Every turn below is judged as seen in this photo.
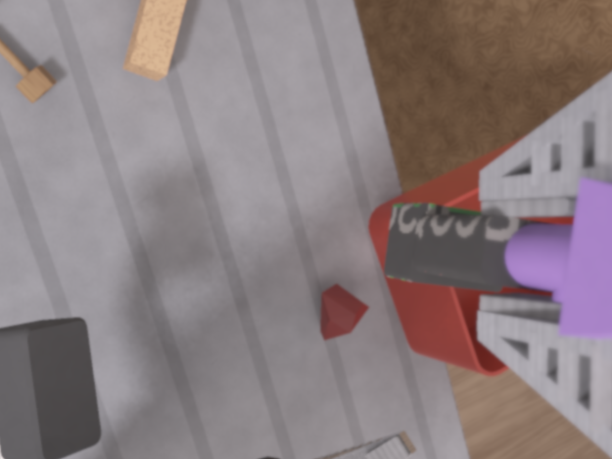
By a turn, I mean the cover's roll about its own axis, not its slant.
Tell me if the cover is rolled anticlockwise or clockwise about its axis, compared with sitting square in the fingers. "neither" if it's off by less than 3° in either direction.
Clockwise
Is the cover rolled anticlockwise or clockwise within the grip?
Clockwise
